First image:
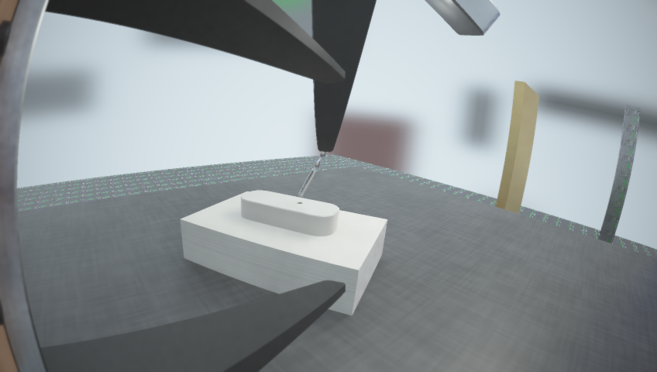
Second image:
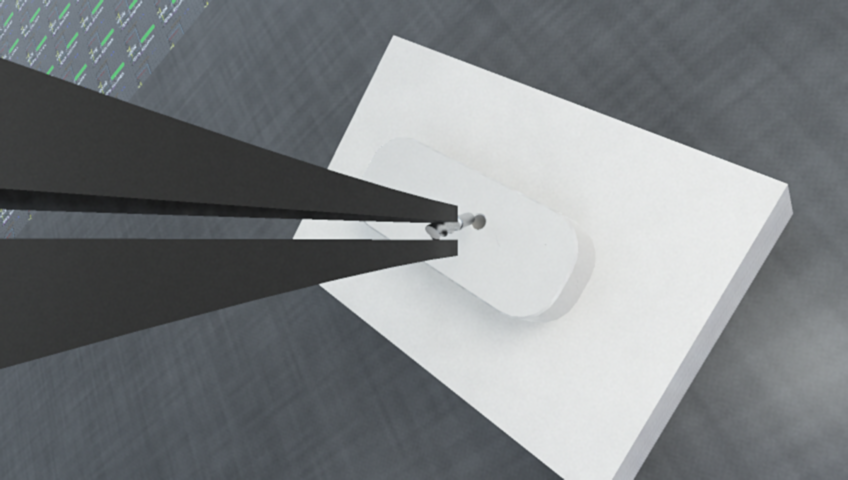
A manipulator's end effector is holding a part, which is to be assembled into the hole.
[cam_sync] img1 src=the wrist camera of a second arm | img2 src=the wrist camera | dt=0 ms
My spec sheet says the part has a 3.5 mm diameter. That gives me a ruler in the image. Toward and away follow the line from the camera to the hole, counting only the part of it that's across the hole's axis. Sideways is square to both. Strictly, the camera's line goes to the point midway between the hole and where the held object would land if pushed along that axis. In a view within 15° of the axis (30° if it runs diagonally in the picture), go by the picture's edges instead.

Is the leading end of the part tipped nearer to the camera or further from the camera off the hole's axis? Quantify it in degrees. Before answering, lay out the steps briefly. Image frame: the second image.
Leading end at (468, 218)
50 mm back along its center line: (435, 231)
If it were straight, that would be at (351, 169)
The difference has a component of 84.7 px nearer to the camera
At about 3.94 px/mm, that's 84.7 / 3.94 = 21.5 mm
Its rear end leans asin(21.5 / 50) = 25° that way, so its leading end points further from the camera
=> 25 deg further
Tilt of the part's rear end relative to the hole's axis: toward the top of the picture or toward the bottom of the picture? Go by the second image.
Down
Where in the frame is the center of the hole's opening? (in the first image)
(299, 202)
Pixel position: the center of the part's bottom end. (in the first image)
(300, 195)
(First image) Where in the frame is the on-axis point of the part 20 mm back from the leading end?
(312, 173)
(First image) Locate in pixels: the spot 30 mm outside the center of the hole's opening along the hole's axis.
(301, 163)
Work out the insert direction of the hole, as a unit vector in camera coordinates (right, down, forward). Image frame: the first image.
[-0.08, 0.96, 0.26]
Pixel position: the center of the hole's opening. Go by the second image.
(478, 221)
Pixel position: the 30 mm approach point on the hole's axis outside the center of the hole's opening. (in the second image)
(420, 197)
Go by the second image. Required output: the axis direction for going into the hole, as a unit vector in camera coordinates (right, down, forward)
[0.54, 0.17, 0.82]
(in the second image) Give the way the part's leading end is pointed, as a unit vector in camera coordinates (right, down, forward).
[0.20, -0.08, 0.98]
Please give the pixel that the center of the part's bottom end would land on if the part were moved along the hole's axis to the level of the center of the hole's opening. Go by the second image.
(478, 222)
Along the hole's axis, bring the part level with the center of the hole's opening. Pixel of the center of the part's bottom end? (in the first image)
(299, 202)
